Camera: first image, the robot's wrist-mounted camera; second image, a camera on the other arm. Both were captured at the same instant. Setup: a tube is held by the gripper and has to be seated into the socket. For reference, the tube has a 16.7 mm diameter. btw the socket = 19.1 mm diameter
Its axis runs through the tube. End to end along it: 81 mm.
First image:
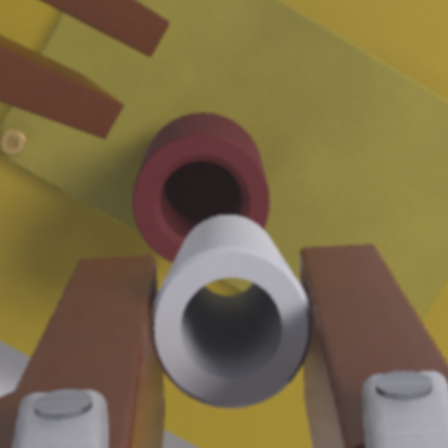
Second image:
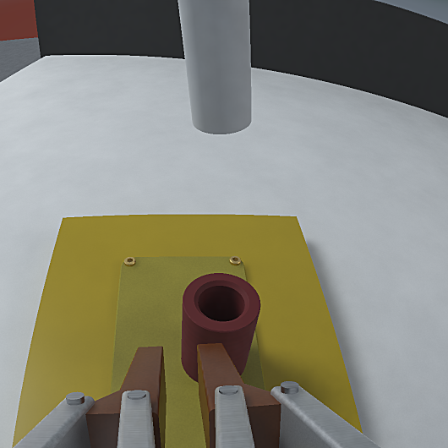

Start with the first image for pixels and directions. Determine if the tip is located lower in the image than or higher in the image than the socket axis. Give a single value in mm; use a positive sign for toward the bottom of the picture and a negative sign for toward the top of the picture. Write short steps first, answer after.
Tip at (228, 264), socket at (201, 202)
Gap along the axis ≈ 75.6 mm
Pushed straight in, it lands at (224, 185)
Its miss has a component of 17.2 px toward the top of the picture
Scale that way ≈ 4.29 px/mm
Offset = 17.2 / 4.29 = 4.0 mm
Answer: -4.0

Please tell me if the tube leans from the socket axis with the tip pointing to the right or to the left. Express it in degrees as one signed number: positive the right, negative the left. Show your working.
Tip at (228, 264)
50 mm back along its center line: (229, 295)
If it were straight, that would be at (232, 357)
The difference has a component of 2.4 px to the left
At about 7.8 px/mm, that's 2.4 / 7.8 = 0.3 mm
Its tail end leans asin(0.3 / 50) = 0° that way
Answer: 0

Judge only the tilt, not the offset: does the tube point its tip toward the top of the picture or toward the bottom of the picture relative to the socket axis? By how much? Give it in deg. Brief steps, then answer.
Tip at (228, 264)
50 mm back along its center line: (229, 295)
If it were straight, that would be at (232, 357)
The difference has a component of 60.3 px toward the top of the picture
At about 7.51 px/mm, that's 60.3 / 7.51 = 8.0 mm
Its tail end leans asin(8.0 / 50) = 9° that way, so its tip points toward the bottom of the picture
Answer: 9° down
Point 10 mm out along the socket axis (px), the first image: (200, 211)
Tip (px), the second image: (221, 119)
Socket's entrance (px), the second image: (221, 300)
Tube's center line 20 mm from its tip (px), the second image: (217, 55)
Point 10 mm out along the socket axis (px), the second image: (224, 283)
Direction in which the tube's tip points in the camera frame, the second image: [0.09, 0.53, 0.84]
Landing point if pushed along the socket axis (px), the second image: (206, 295)
